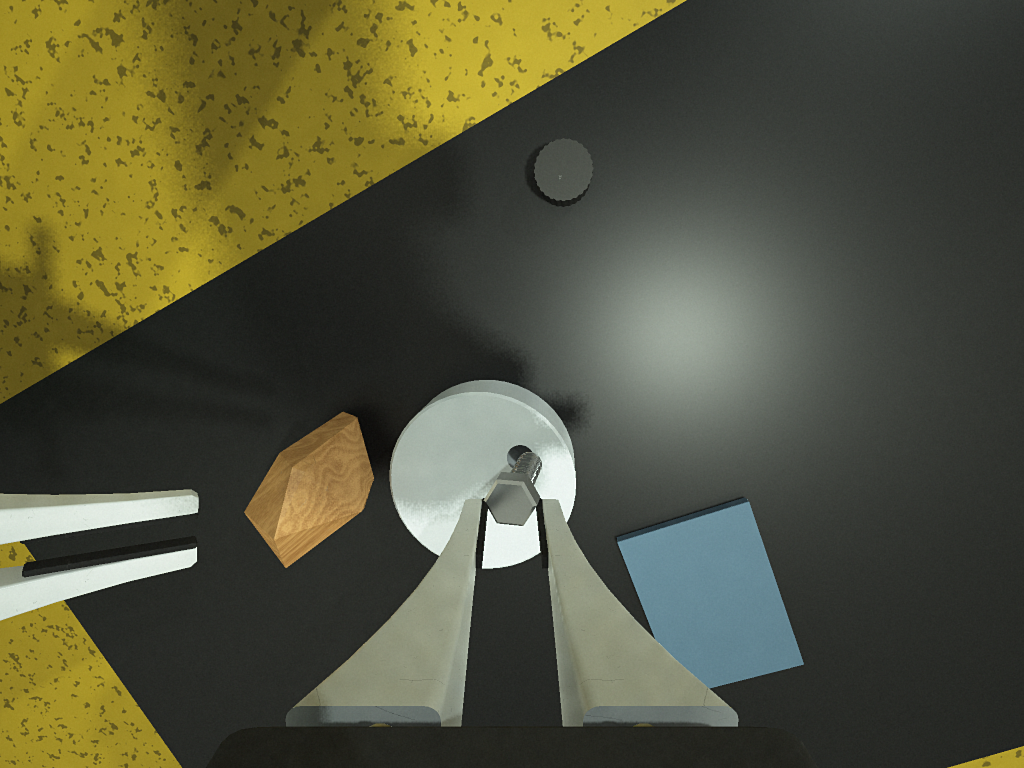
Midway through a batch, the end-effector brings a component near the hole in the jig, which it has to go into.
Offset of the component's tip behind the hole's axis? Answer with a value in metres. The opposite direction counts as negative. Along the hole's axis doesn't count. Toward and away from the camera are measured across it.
-0.0016
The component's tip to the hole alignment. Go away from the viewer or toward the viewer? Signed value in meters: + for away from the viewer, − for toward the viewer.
+0.0016
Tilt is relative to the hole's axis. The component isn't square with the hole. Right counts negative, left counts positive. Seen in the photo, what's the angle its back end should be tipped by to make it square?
-6.8°
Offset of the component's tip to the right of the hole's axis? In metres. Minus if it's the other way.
+0.0042
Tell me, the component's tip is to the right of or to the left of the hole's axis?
right
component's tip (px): (530, 463)
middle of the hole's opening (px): (520, 458)
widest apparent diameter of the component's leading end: 24 px
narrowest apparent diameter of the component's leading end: 22 px
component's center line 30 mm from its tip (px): (514, 493)
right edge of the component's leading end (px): (541, 466)
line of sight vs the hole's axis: 20.8°
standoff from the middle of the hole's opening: 0.0075 m
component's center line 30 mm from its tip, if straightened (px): (524, 494)
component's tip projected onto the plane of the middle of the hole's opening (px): (531, 456)
